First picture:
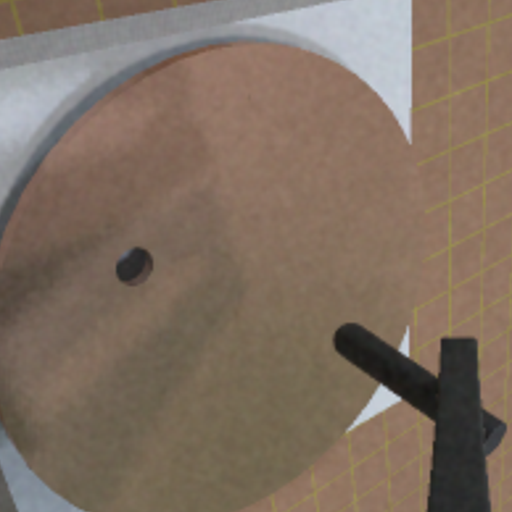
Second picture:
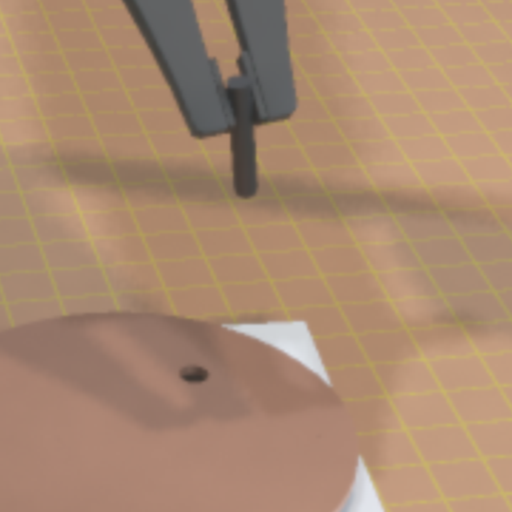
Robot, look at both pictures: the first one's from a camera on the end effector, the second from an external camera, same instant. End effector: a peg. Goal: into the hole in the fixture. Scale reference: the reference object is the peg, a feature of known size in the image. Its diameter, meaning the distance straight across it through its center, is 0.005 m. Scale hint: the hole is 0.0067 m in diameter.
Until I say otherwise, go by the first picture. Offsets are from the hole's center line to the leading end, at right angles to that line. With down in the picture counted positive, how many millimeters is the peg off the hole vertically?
-8 mm
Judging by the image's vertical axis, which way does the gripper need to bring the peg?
Down
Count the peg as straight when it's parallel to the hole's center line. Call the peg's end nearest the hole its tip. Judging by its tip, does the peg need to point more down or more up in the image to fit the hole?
down
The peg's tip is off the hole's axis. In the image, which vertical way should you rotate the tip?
Down
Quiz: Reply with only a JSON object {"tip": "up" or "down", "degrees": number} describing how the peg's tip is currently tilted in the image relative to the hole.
{"tip": "up", "degrees": 3}
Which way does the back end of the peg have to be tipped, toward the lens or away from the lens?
Toward the lens
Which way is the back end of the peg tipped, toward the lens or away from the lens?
Away from the lens
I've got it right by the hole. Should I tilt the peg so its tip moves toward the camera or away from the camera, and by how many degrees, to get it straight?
Tip away from the camera, 9°
